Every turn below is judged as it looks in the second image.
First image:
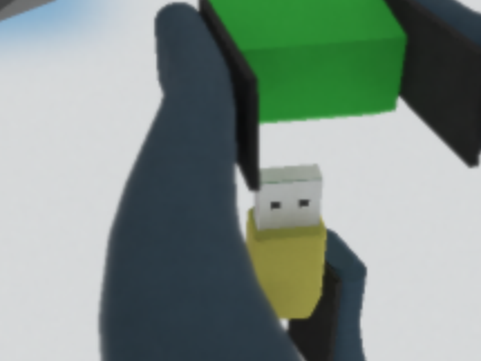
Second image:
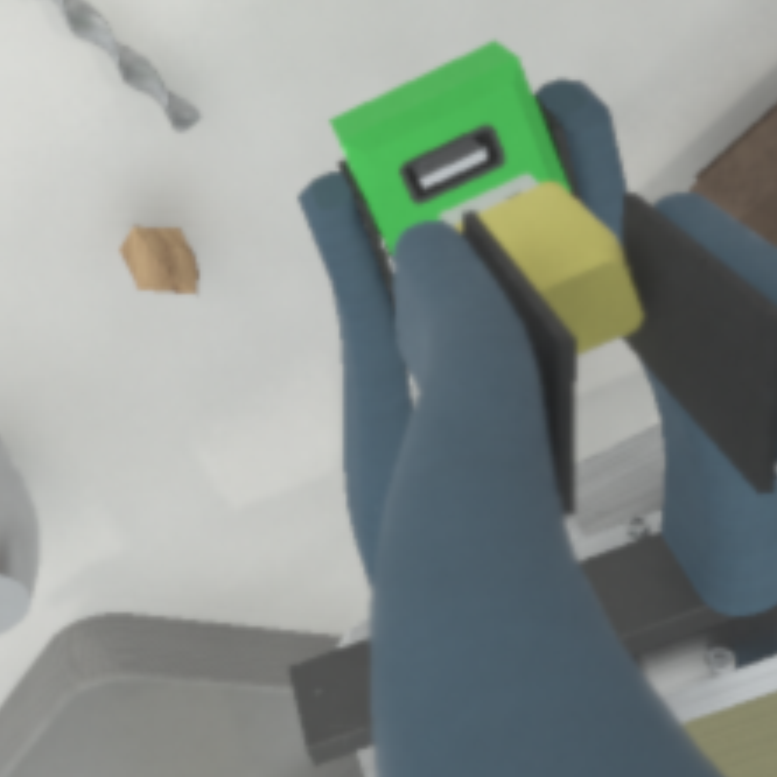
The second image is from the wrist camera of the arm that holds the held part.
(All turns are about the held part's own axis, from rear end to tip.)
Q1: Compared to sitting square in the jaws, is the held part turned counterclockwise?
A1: yes

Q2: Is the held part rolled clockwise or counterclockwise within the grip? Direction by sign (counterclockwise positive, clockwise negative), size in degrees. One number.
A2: +20
